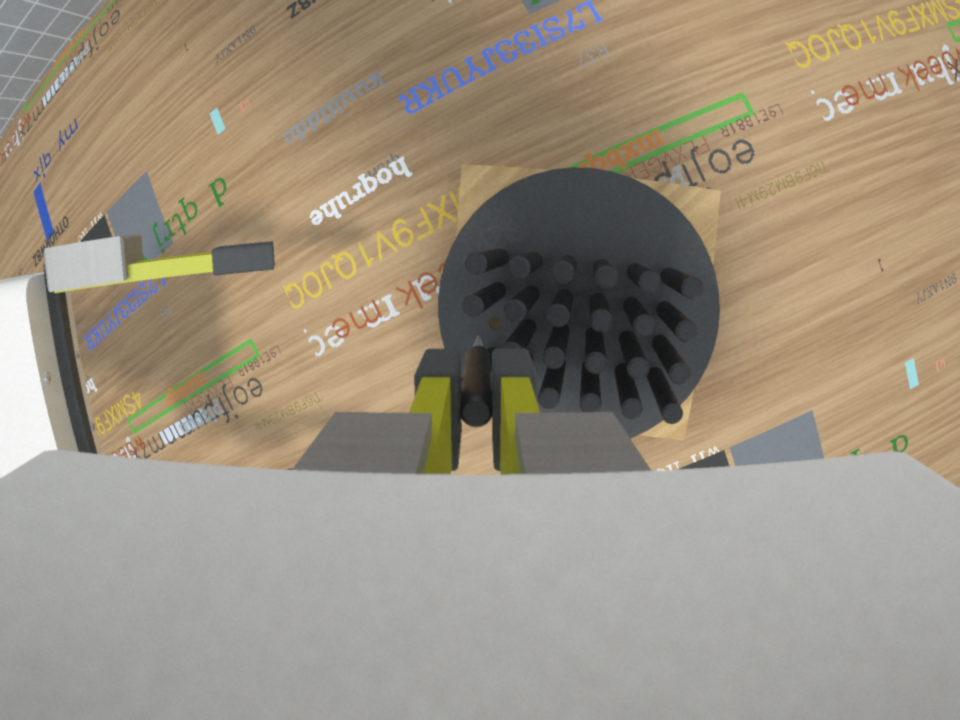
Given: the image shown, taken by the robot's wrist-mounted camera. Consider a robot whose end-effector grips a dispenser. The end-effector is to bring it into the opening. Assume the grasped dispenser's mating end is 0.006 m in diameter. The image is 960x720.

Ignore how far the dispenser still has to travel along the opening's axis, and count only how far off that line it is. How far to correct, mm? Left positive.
-1 mm

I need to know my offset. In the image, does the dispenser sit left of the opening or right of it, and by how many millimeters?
Left of it, 1 mm

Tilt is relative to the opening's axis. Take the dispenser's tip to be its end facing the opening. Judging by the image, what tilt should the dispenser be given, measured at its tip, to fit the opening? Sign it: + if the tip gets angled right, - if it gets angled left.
11°

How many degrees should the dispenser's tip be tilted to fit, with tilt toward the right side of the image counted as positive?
11°

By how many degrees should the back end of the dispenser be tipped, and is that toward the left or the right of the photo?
11°, toward the left.
